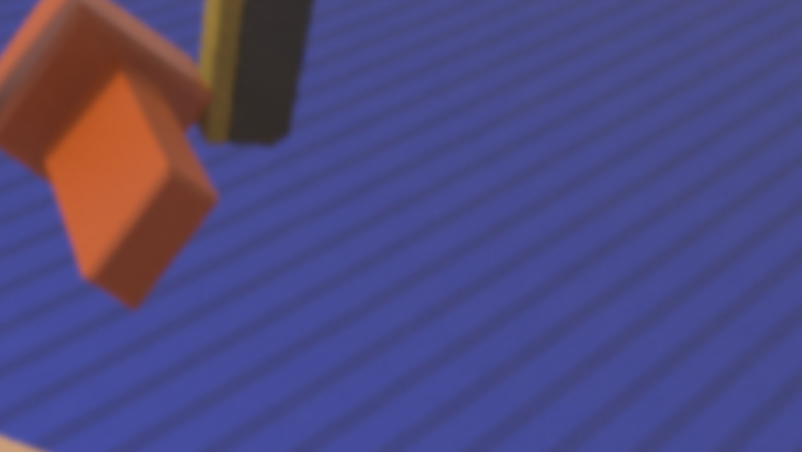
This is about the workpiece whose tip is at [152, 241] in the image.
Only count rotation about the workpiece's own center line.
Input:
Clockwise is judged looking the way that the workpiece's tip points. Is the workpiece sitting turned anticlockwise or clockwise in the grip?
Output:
Anticlockwise

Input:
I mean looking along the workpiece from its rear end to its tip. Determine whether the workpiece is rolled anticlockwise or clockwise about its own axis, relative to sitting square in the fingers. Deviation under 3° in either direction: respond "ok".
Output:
Anticlockwise

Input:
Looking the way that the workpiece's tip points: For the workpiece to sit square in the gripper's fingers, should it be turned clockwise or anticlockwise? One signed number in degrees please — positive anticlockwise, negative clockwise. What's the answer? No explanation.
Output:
-31
